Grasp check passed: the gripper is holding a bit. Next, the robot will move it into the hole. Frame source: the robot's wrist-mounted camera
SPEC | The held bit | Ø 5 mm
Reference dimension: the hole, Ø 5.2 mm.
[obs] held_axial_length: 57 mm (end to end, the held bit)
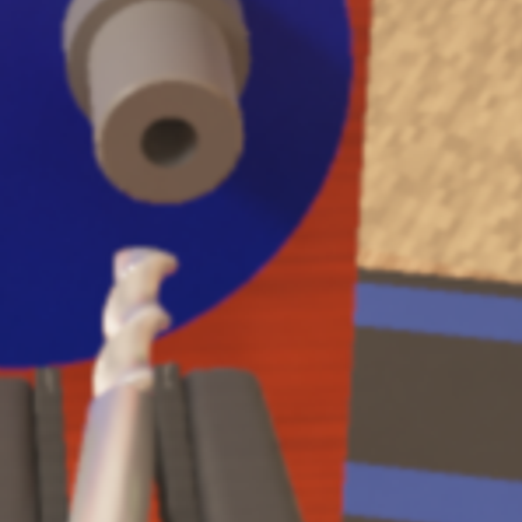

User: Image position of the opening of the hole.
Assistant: [169, 142]
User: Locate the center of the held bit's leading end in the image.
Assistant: [146, 262]
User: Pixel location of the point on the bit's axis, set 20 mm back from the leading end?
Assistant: [132, 355]
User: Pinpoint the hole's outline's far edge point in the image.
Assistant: [172, 167]
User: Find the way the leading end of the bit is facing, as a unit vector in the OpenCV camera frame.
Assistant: [0.12, -0.42, 0.90]
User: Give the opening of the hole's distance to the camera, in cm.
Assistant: 23.3 cm
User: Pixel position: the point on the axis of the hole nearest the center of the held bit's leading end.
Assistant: [191, 295]
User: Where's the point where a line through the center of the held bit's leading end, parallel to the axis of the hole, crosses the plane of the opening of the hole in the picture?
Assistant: [128, 110]
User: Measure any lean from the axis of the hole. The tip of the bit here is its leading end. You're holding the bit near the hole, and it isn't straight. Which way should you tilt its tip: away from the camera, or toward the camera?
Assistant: toward
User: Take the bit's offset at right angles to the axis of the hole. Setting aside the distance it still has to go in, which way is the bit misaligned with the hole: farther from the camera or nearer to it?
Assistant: Nearer
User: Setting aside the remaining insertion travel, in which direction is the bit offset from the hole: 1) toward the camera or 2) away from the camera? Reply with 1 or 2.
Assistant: 1
